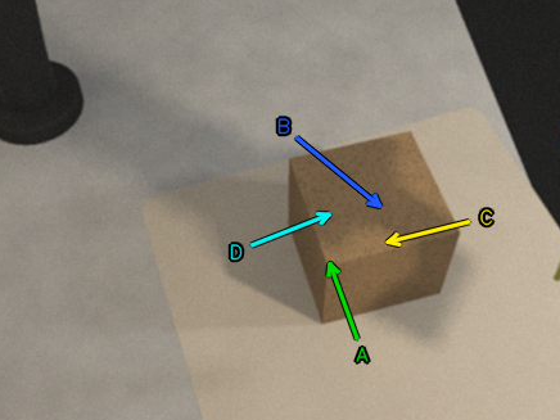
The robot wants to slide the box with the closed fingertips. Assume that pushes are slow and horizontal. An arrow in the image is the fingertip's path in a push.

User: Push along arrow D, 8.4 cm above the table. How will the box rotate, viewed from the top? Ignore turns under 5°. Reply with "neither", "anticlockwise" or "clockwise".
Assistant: neither
